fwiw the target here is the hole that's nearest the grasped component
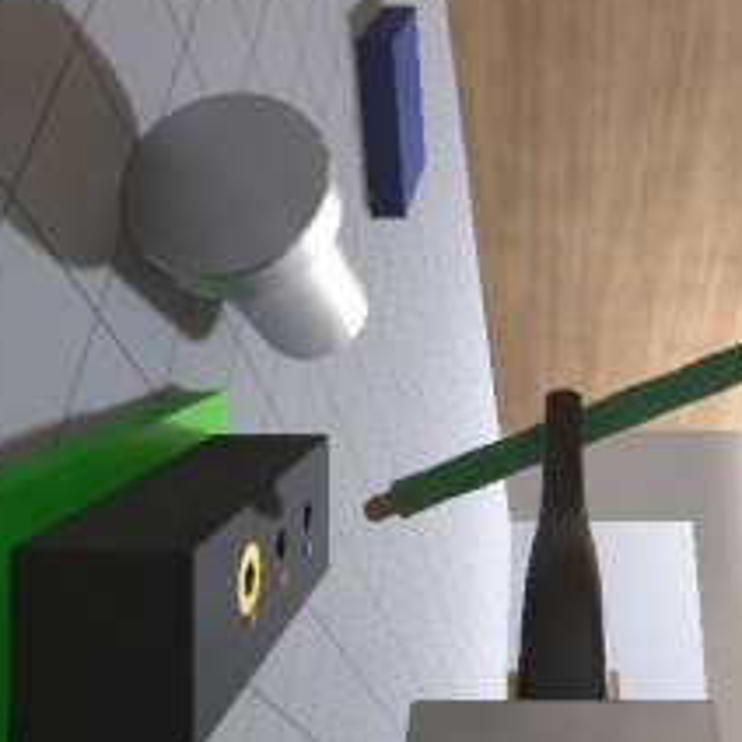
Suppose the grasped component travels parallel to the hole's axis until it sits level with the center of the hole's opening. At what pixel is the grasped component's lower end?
(302,513)

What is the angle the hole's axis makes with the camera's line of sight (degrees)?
76.1

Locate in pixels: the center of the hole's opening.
(307,515)

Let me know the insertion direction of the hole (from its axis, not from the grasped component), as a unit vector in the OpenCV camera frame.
[-1.00, 0.00, 0.00]

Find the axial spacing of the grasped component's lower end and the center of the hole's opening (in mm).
9.5

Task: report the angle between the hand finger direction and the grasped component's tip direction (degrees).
102.5

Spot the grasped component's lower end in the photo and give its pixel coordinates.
(366,513)

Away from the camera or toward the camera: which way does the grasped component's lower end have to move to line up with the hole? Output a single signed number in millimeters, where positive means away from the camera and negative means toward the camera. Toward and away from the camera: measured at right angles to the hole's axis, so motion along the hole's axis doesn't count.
2.8

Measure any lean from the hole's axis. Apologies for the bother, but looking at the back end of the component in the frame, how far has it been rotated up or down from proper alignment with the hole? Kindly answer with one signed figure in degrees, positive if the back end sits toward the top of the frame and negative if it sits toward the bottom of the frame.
+21.0°

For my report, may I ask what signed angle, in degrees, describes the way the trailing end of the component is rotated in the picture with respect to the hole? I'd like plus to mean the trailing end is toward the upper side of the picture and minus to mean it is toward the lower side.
+21.0°
